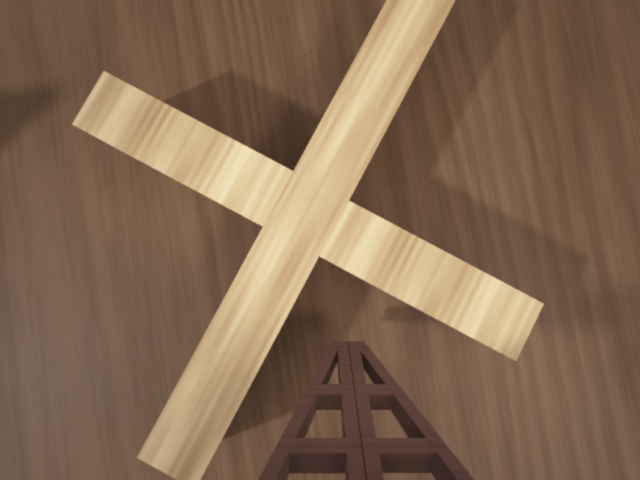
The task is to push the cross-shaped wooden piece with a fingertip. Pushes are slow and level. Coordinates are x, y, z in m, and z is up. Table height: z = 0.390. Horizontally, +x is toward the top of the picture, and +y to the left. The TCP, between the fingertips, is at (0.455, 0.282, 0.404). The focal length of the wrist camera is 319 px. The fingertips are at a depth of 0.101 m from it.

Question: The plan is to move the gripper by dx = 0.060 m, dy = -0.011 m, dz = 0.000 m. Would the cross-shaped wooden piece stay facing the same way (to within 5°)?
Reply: No
